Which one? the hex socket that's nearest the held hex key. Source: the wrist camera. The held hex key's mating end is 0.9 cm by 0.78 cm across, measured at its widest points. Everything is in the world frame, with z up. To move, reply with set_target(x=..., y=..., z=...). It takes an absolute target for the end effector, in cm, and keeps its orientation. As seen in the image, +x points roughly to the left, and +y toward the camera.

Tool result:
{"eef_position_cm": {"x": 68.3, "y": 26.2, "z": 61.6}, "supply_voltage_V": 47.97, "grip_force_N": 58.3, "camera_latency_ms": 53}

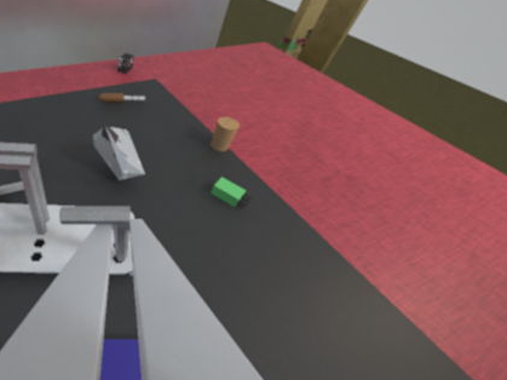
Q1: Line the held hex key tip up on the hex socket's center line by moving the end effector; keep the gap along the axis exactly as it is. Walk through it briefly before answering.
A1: Now at {"x": 68.3, "y": 26.2, "z": 61.6}
Move by {"x": 0.2, "y": 0.0, "z": 0.0}
x: 68.3 + 0.2 = 68.5
y: 26.2 + 0.0 = 26.2
z: 61.6 + 0.0 = 61.6
Final answer: set_target(x=68.5, y=26.2, z=61.6)

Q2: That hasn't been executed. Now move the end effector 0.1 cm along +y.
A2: set_target(x=68.3, y=26.3, z=61.6)

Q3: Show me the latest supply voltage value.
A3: 47.97 V
